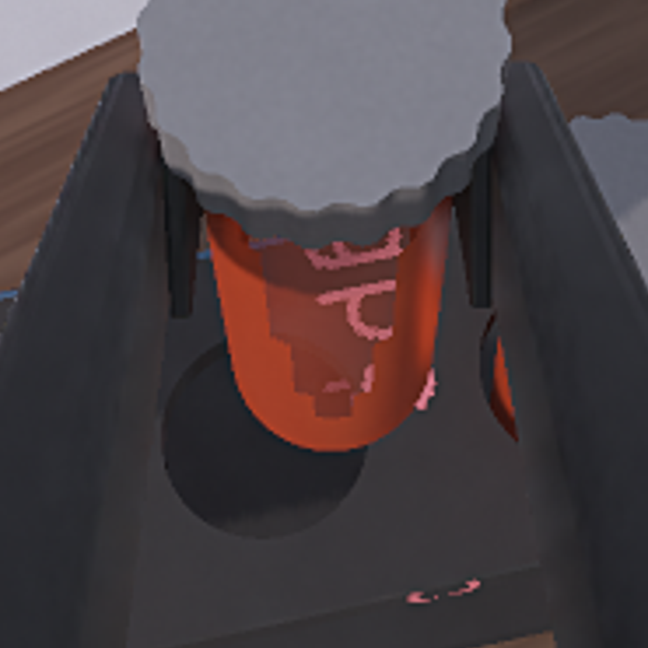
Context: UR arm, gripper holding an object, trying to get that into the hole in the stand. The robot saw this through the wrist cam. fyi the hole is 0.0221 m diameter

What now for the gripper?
Tilt the object's tail end 3 degrees away from the camera, pivoting on its lower end. Shift the object 7.5 mm left and 3.2 mm away from the camera. Then push it straight in.
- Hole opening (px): (264, 431)
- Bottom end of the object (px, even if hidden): (332, 352)
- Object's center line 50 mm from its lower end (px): (326, 139)
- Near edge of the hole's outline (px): (276, 537)
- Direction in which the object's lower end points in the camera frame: [-0.01, 0.51, 0.86]
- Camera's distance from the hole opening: 20.6 cm
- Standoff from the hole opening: 30.4 mm
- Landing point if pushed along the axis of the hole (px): (338, 452)
